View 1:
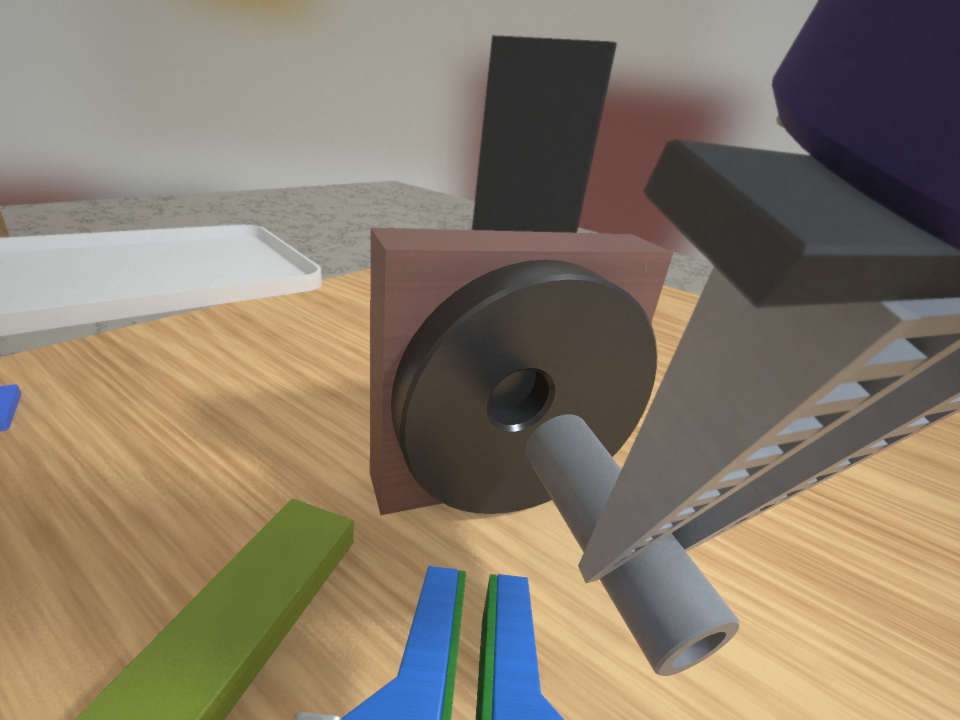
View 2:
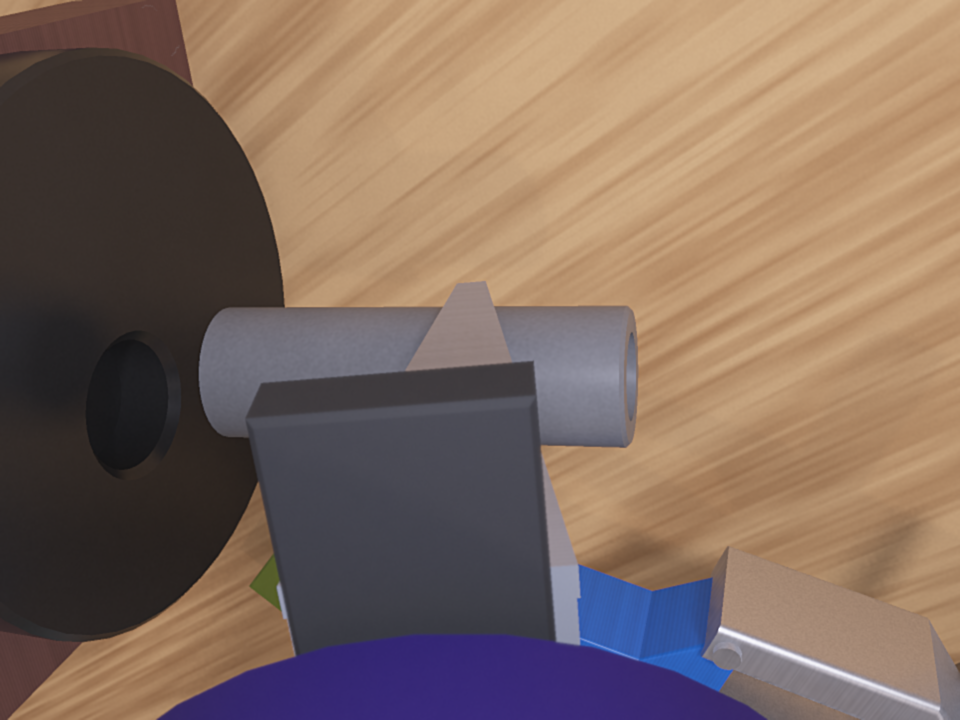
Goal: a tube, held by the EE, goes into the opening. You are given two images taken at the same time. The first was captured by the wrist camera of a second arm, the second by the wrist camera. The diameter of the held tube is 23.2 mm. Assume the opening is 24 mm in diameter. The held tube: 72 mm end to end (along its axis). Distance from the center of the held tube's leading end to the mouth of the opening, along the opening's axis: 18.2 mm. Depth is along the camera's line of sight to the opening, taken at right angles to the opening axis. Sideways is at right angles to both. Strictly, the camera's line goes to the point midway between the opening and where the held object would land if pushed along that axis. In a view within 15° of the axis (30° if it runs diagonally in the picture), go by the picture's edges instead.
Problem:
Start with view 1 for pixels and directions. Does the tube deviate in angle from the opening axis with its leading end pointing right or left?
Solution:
Right
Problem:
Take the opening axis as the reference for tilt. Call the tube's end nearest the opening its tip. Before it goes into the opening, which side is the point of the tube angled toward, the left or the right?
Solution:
It's angled toward the right.
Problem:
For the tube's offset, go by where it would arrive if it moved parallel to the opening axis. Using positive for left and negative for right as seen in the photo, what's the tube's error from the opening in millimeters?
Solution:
-0.9 mm
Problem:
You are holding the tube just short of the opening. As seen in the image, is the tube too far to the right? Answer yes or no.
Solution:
Yes
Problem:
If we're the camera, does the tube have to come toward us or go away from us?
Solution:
toward us
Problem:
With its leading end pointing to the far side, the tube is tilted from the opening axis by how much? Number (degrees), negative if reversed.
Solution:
-4
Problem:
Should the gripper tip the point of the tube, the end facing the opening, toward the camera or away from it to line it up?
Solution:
Away from it
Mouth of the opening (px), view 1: (521, 400)
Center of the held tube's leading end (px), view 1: (556, 440)
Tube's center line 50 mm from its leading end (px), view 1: (643, 568)
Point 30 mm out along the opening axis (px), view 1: (562, 452)
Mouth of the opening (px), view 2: (136, 405)
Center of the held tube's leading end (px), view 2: (231, 372)
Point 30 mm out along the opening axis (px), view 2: (280, 416)
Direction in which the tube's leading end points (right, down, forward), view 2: [-0.97, -0.01, 0.25]
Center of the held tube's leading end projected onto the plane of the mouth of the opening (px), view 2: (146, 366)
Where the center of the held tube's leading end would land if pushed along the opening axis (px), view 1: (532, 410)
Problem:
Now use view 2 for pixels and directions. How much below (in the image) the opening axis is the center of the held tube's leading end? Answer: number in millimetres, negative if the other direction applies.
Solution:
-7.3
